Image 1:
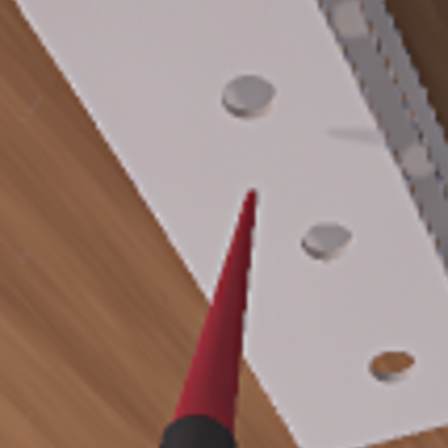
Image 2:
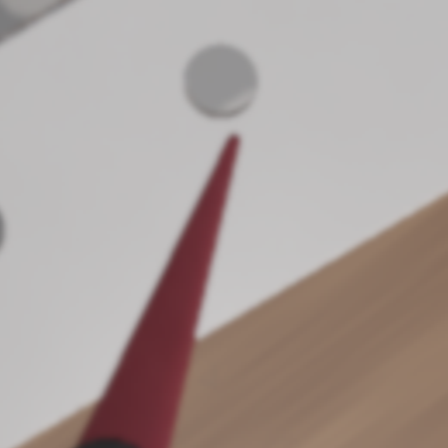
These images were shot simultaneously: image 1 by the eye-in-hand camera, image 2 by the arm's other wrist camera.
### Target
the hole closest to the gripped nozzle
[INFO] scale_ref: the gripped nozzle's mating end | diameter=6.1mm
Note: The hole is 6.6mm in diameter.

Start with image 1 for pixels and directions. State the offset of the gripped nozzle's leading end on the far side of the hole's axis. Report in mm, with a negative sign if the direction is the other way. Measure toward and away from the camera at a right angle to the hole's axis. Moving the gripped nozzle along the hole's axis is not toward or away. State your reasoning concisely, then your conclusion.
Image 1: leading end at (252, 193), hole at (249, 97)
Image 2: leading end at (234, 140), hole at (220, 81)
Let g be the gap along the axis, d the offset away from image 1's camera, and s the offset to the right in image 1
s ≈ 0.0 mm
In image 1 it looks 11.0 mm out along the axis: 0.6 g + 0.8 d = 11.0
In image 2 it looks 2.4 mm across the axis (right is positive): 0.9 d - 0.43 s = 2.4
Solving: g = 14.8 mm, d = 2.7 mm
Final answer: 2.7
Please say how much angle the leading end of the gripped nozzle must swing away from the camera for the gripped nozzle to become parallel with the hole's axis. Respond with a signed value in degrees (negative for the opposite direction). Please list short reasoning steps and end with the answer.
Leading end at (252, 193)
30 mm back along its center line: (216, 361)
If it were straight, that would be at (257, 386)
The difference has a component of 22.4 px toward the camera
At about 6.81 px/mm, that's 22.4 / 6.81 = 3.3 mm
Its back end leans asin(3.3 / 30) = 6° that way, so its leading end points away from the camera
Final answer: -6
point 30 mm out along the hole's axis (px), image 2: (178, 224)
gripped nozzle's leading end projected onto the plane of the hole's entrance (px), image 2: (250, 76)
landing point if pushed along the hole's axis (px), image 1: (249, 115)
